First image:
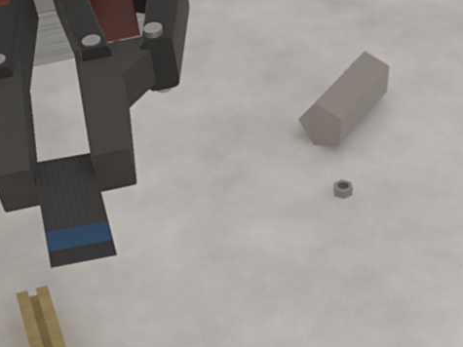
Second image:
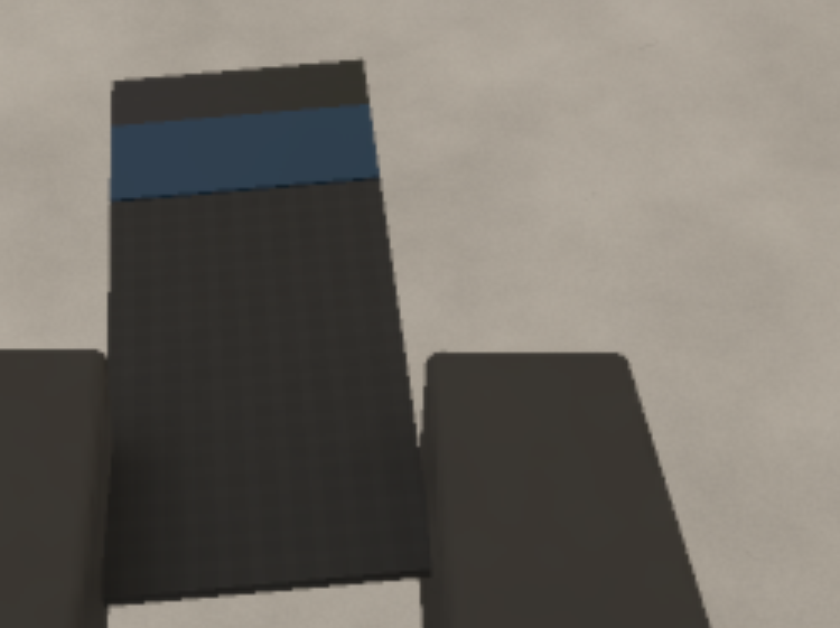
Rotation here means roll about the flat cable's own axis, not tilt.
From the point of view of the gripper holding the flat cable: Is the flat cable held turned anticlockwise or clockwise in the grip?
anticlockwise

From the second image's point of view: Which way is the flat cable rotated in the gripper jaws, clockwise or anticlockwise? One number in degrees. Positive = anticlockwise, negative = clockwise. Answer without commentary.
5

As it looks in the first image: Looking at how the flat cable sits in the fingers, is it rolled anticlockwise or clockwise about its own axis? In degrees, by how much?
5° clockwise
